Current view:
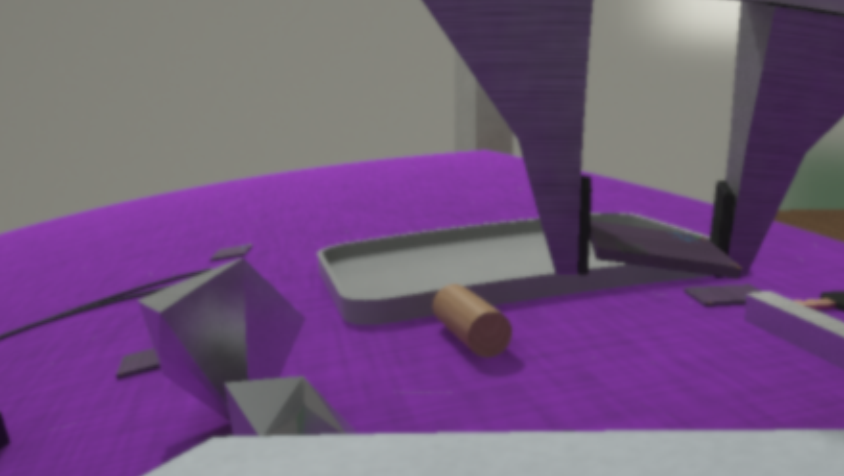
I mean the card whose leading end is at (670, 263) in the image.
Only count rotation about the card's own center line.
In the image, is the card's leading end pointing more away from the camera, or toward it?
Toward
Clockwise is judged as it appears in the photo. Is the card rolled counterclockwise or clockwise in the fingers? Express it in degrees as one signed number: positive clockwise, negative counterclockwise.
+7
